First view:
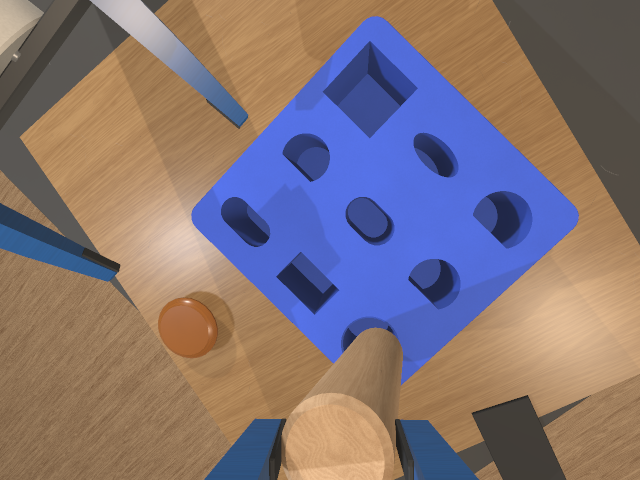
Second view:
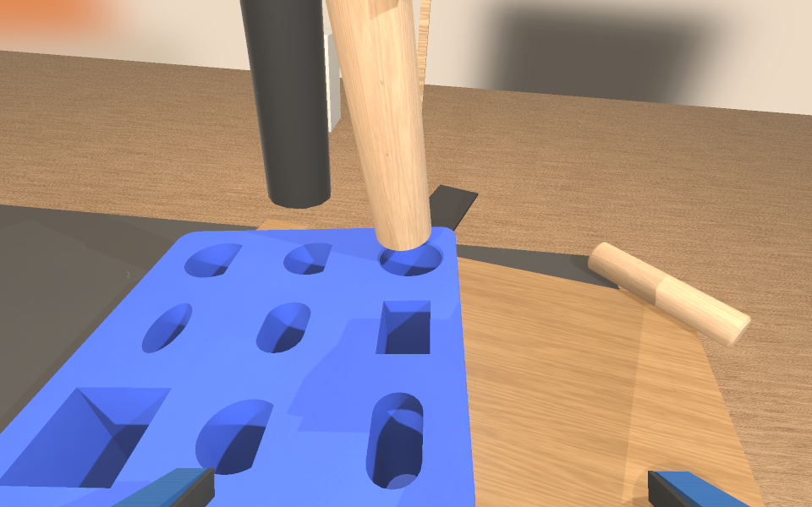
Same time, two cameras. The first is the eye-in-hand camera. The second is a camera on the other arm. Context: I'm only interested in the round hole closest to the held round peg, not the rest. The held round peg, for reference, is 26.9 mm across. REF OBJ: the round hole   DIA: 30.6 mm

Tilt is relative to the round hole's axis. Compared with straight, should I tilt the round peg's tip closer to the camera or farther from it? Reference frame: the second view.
Closer to the camera.
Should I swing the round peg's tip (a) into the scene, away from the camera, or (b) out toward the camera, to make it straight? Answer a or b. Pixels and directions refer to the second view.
b
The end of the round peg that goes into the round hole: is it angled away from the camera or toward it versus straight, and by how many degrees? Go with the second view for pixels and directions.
Away from the camera, 13°
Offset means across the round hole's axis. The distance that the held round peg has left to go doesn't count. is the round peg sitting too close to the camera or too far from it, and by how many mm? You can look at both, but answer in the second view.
too far from the camera, 2.6 mm
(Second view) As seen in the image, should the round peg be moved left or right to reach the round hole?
Right
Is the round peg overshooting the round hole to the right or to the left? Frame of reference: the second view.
left
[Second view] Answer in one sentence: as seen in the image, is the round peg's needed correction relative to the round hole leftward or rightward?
Its needed correction is rightward.
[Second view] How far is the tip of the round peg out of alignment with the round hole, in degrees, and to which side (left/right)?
3 degrees, right
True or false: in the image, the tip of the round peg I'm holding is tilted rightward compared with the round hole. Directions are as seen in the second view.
True
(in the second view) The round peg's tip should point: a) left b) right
a
